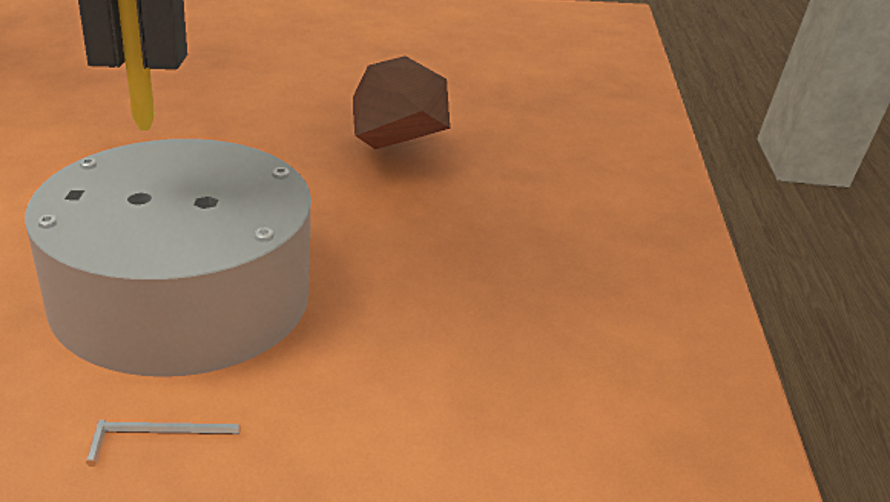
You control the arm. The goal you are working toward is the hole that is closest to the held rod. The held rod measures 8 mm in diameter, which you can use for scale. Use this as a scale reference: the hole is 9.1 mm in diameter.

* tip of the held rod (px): (144, 128)
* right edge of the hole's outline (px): (151, 197)
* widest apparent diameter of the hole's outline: 24 px
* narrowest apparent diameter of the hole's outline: 12 px
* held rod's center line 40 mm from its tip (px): (131, 11)
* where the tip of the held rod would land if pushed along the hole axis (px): (152, 198)

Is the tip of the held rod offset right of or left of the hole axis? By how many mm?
right, 4.9 mm

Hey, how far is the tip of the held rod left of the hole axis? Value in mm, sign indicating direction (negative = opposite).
-4.9
